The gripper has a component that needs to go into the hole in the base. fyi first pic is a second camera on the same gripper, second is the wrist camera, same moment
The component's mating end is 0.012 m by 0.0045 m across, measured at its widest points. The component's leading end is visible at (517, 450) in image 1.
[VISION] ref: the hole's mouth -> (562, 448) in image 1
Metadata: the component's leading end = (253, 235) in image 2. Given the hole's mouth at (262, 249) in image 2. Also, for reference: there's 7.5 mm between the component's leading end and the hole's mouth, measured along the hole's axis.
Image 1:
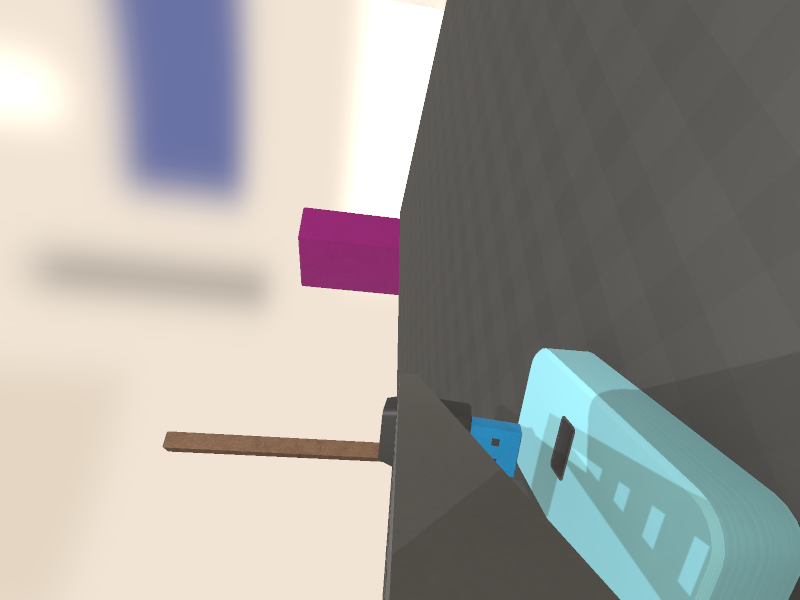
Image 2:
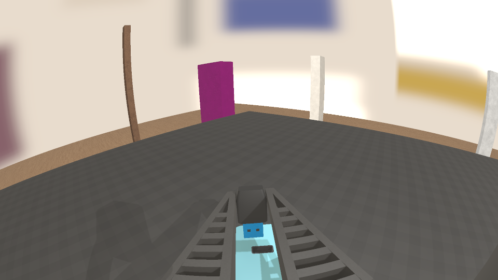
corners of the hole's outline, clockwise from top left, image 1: (563, 417), (574, 430), (561, 479), (551, 464)
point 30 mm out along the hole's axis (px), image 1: (432, 440)
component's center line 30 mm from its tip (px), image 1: (393, 430)
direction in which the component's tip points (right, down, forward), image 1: [0.99, 0.13, -0.11]
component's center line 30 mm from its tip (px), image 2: (250, 192)
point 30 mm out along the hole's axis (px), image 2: (263, 215)
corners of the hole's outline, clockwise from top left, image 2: (252, 247), (272, 245), (273, 251), (252, 253)
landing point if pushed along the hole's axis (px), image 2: (253, 243)
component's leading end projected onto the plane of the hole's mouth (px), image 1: (546, 452)

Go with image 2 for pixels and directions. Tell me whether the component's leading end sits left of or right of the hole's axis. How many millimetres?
left, 5.6 mm

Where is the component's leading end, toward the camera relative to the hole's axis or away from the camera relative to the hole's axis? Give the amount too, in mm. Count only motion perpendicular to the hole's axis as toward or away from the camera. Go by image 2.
away, 5.4 mm

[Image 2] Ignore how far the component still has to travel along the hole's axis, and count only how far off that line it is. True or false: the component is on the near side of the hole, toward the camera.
False

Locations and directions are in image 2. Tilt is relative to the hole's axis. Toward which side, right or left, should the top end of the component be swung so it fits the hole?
right

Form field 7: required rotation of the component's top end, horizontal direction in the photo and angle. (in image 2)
Right, 2.4°

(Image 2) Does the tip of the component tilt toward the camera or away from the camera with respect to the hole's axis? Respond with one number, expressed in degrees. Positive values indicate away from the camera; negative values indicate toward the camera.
-13.3

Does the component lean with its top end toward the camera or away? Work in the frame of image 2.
away
